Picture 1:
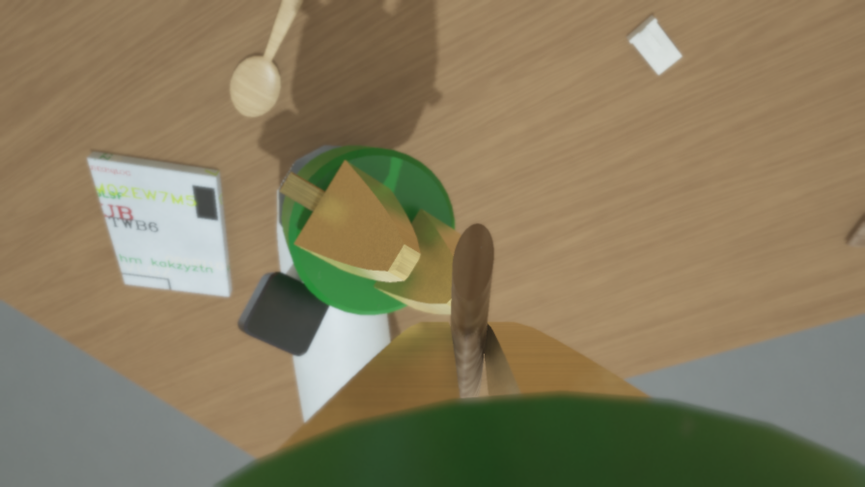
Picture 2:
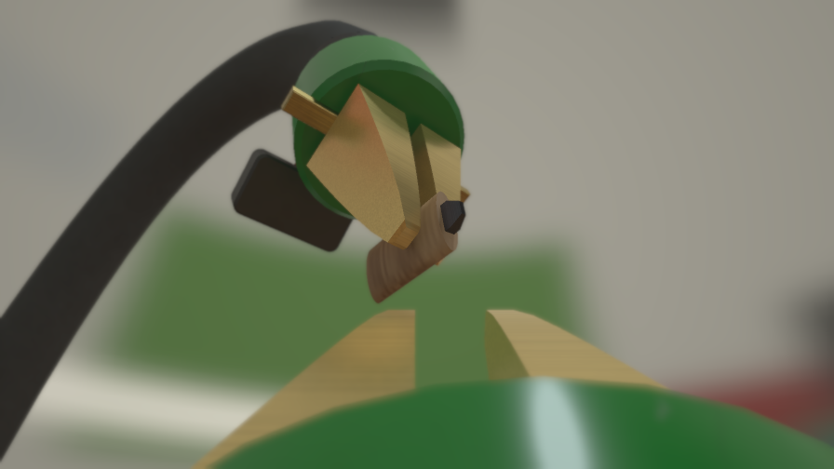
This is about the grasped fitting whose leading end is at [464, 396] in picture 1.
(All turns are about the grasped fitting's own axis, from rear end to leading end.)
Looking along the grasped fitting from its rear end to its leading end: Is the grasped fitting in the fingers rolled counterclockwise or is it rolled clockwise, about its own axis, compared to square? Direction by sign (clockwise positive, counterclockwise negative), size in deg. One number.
+9.0
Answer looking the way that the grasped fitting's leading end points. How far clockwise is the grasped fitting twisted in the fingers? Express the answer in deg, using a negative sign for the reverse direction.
+9.0
